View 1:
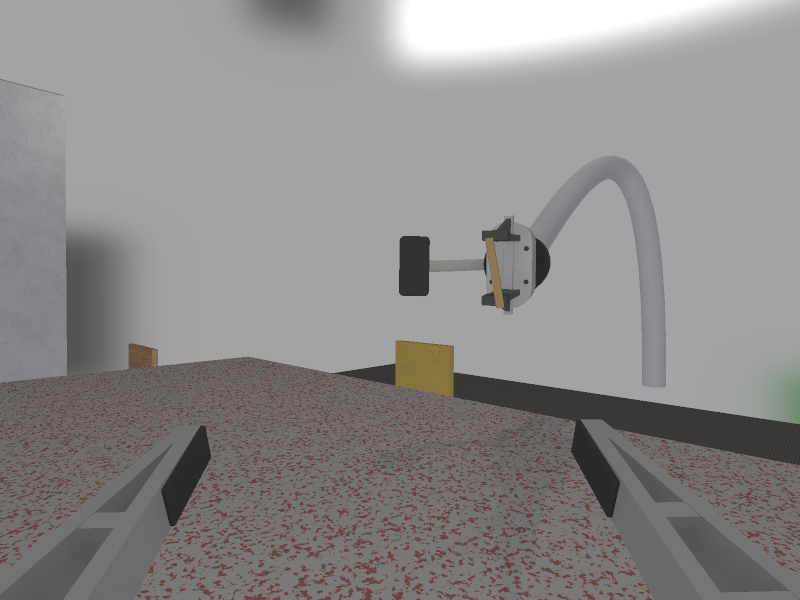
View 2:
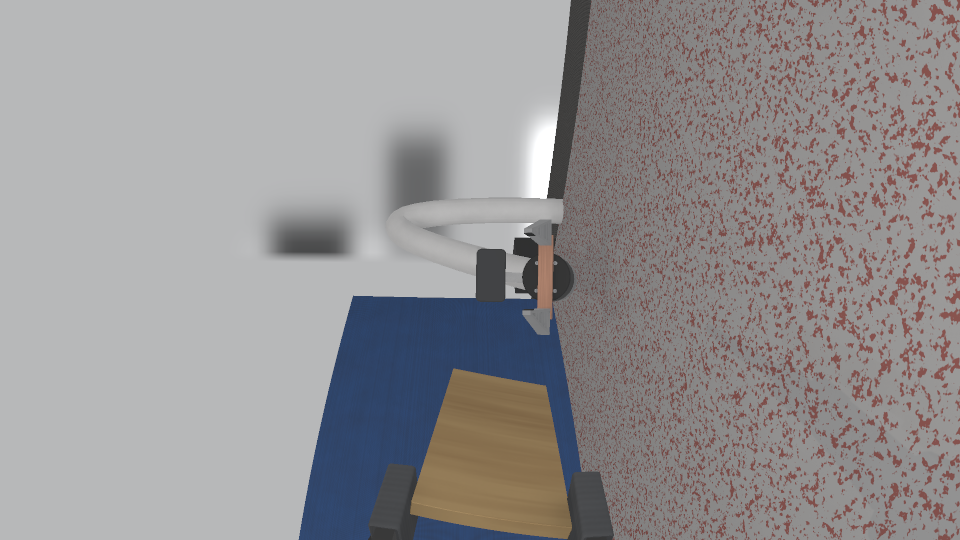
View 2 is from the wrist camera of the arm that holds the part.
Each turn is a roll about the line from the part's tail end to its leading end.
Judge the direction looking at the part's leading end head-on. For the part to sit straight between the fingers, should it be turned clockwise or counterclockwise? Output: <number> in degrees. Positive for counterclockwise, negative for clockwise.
-9.5
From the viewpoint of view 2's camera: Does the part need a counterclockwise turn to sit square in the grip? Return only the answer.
Yes
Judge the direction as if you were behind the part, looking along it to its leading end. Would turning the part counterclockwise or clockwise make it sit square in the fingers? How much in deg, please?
Counterclockwise, 9.5°
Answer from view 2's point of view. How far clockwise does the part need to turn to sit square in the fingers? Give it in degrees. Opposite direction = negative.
-9.5
